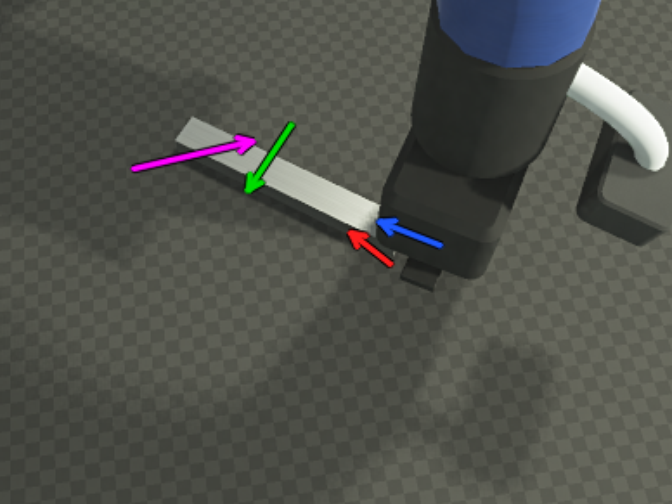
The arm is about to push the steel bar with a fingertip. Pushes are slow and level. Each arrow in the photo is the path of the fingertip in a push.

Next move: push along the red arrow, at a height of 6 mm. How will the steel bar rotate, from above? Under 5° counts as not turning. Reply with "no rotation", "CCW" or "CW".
no rotation

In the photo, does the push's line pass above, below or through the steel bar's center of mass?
Through it

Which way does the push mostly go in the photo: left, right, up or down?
left
